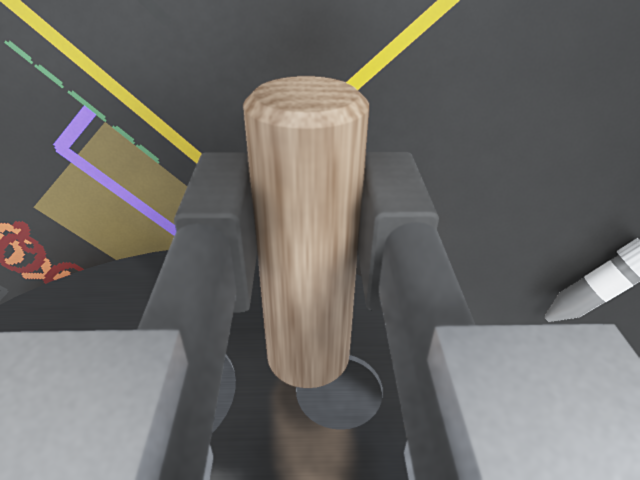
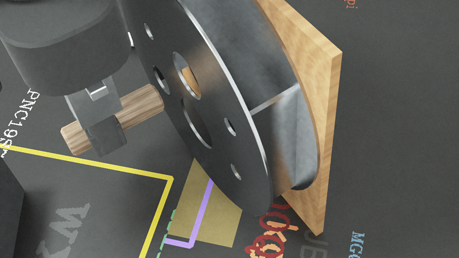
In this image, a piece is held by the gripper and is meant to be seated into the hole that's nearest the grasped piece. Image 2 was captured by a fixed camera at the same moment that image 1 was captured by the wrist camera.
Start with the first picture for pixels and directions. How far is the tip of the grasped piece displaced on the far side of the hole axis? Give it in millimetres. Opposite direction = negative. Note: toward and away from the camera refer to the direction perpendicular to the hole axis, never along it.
4.1
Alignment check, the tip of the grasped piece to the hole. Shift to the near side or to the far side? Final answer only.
Near side
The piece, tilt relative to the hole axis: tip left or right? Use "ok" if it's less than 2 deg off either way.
ok
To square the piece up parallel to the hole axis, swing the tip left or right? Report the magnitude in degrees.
Right, 1 deg
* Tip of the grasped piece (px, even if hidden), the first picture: (308, 356)
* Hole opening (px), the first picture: (339, 388)
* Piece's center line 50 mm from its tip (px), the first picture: (307, 186)
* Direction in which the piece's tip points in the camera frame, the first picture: [-0.01, 0.80, 0.60]
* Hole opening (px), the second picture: (161, 79)
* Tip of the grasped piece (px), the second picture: (158, 96)
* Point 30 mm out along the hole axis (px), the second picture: (122, 100)
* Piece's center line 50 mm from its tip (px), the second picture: (91, 130)
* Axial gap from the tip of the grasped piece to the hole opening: 7.8 mm
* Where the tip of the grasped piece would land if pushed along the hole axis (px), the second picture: (167, 90)
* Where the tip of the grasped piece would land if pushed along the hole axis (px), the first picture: (309, 375)
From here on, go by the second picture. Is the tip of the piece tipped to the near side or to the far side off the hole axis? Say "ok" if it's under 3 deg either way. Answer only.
ok
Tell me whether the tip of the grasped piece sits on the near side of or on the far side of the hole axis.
Near side
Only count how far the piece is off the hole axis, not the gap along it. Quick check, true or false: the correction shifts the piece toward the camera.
False
